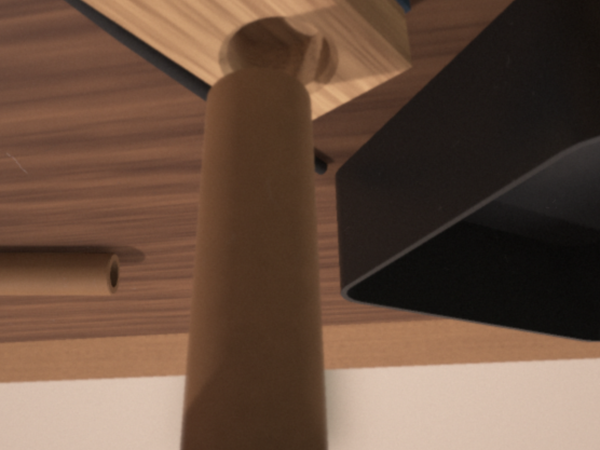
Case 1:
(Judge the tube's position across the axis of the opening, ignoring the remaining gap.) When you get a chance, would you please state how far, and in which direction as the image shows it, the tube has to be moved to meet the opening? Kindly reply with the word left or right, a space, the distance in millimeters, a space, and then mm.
right 4.6 mm

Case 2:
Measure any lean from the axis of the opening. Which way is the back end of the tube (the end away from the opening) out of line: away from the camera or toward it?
Toward it

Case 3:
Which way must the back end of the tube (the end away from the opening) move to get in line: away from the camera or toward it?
Away from the camera
